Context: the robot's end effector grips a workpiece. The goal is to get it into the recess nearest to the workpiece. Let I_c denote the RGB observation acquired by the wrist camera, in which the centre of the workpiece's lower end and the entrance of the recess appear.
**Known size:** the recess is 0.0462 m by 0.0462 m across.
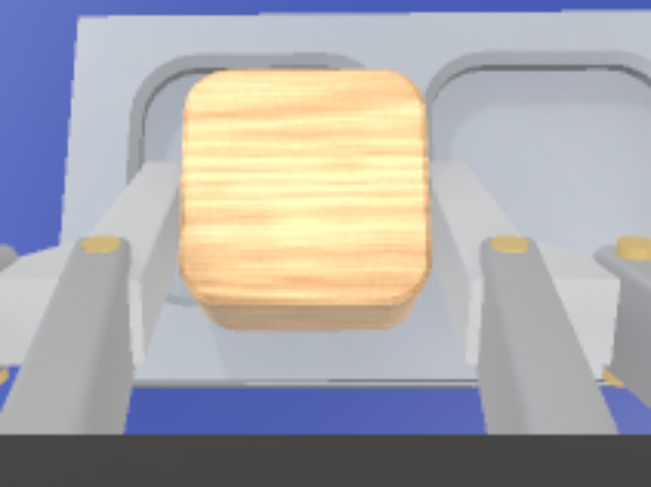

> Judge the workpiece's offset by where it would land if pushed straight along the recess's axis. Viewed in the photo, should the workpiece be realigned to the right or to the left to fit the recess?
Left
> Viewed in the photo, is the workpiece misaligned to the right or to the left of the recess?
Right
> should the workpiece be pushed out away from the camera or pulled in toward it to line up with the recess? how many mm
pushed out away from the camera, 12.5 mm
